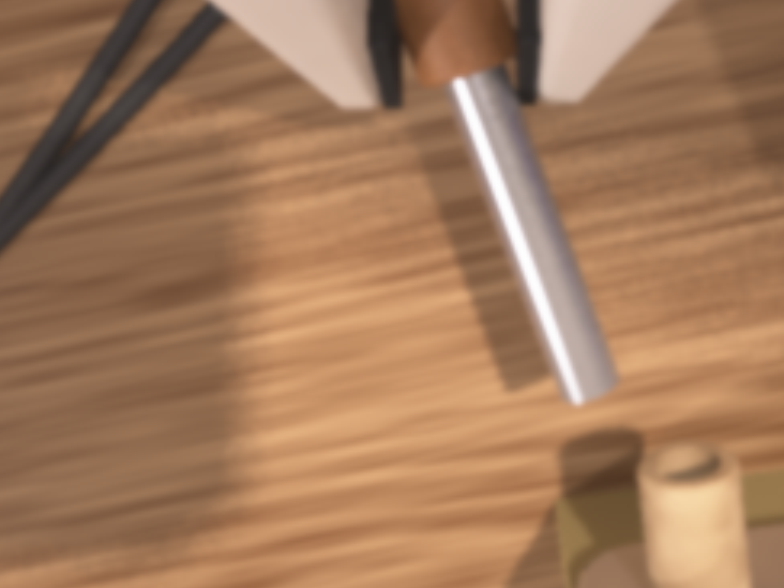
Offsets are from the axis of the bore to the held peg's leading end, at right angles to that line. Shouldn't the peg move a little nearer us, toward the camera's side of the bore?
Yes
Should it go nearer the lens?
Yes
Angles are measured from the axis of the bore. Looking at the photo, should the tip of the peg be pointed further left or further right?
It should be pointed further left.
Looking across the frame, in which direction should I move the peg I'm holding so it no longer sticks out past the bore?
To the right.
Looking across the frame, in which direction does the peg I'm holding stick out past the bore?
To the left.
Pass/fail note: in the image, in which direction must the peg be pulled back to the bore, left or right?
Right
